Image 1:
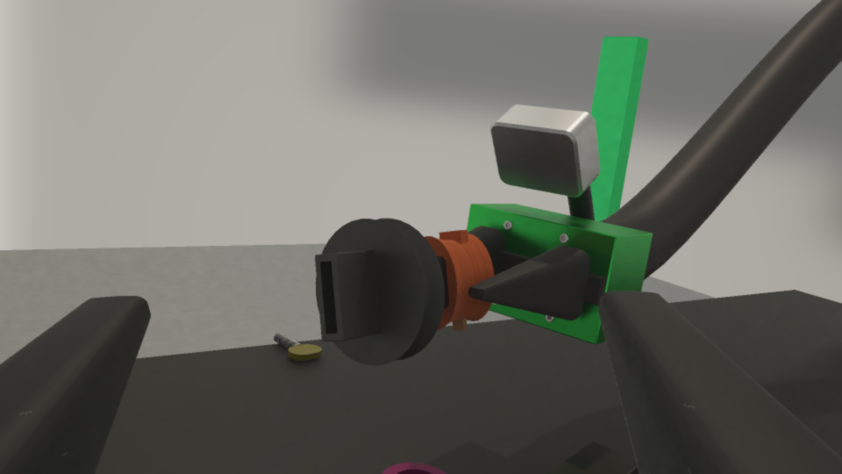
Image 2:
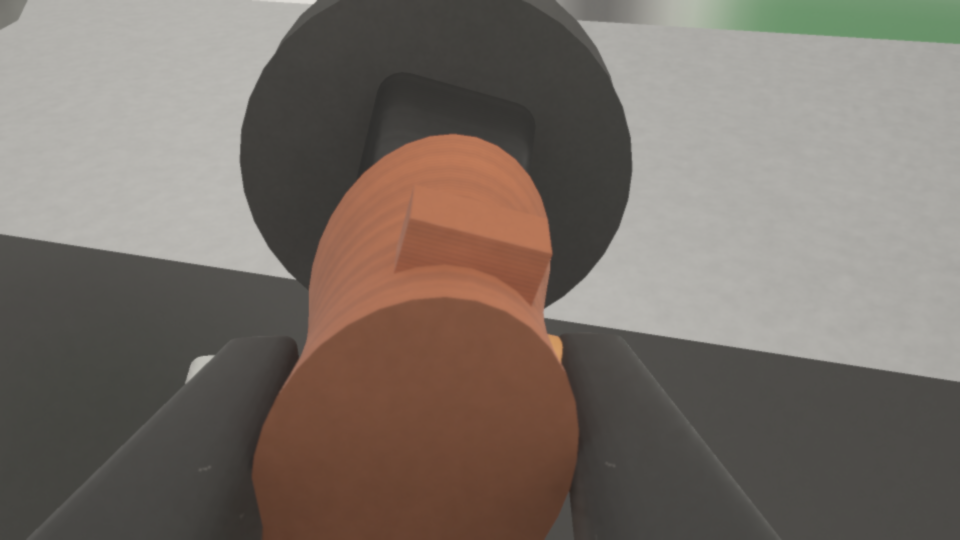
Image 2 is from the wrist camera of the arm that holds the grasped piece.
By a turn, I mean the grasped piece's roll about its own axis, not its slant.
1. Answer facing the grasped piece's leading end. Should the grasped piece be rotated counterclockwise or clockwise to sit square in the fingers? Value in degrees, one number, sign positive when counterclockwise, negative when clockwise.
-17

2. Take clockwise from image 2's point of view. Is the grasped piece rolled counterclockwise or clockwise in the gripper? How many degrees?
Clockwise, 17°

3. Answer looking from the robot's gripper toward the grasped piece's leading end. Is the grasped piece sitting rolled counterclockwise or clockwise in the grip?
Clockwise

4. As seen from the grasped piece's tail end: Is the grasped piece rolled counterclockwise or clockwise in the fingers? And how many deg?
Clockwise, 17°
